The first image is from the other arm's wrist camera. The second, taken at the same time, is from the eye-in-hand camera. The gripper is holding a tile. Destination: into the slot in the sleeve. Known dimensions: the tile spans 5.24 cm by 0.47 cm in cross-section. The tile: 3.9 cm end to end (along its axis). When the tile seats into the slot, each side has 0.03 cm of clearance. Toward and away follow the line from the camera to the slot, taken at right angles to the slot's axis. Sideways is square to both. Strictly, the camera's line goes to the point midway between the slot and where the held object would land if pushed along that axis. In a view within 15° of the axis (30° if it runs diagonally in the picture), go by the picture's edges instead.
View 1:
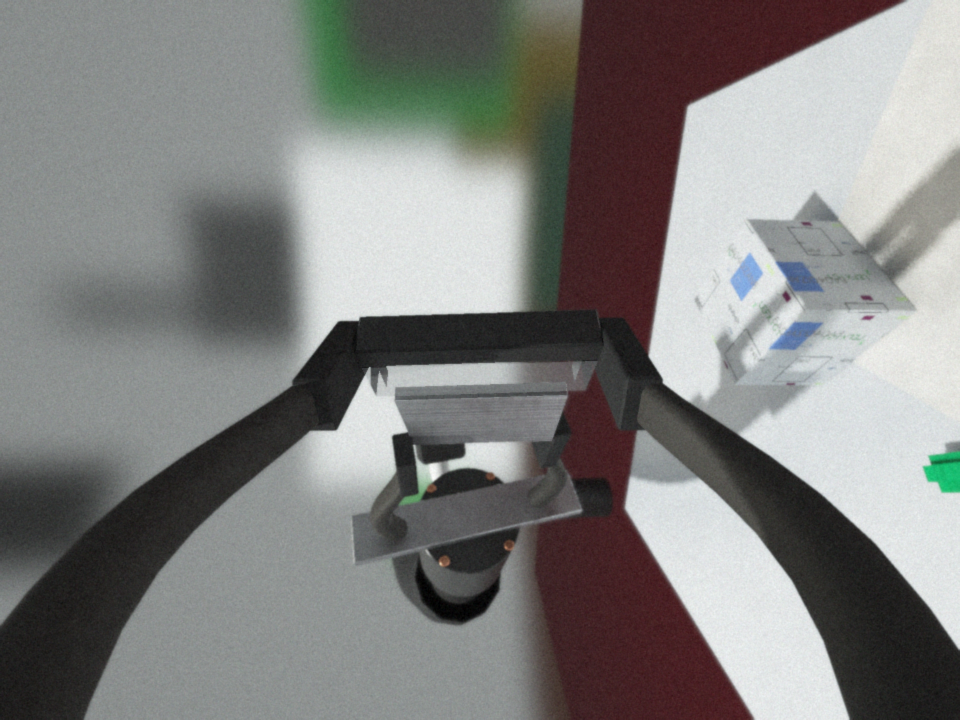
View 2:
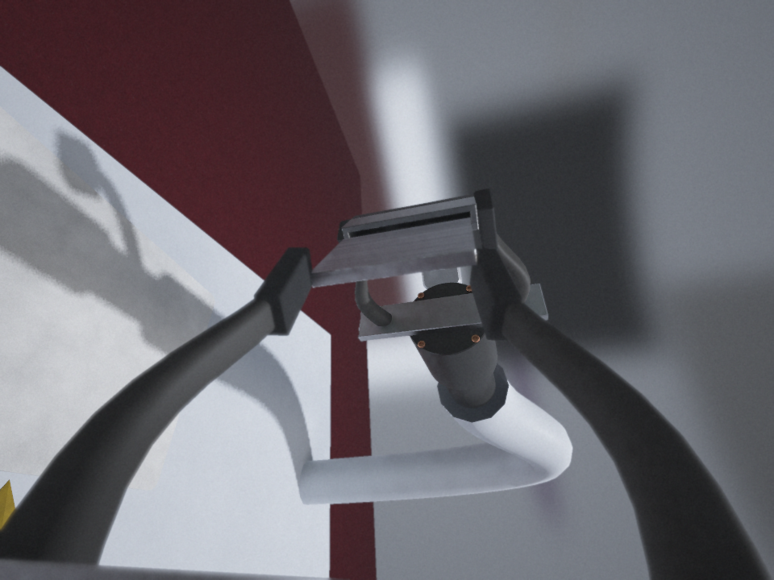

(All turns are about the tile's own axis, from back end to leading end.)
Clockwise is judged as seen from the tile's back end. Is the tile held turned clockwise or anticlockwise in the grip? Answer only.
anticlockwise

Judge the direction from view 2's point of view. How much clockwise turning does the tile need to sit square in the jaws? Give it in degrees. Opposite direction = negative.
12

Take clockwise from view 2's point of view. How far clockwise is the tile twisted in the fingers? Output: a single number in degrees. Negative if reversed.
-12
